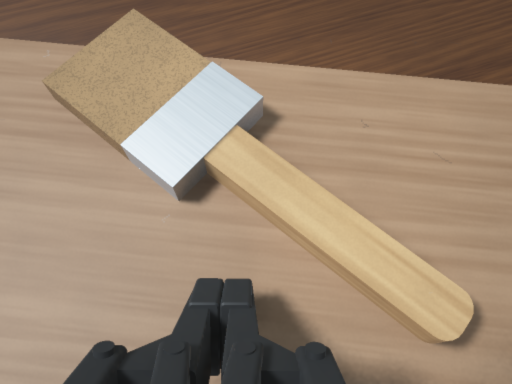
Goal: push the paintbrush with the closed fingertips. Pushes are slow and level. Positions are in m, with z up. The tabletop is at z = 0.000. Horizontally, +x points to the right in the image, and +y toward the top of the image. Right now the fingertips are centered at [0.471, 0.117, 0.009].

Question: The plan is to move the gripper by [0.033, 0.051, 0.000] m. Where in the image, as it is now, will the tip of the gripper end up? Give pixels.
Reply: [321, 164]

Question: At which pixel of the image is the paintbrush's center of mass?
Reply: [215, 144]

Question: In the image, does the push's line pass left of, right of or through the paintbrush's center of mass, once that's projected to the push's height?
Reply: Right of it

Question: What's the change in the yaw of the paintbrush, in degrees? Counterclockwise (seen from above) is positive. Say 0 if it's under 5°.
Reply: 22
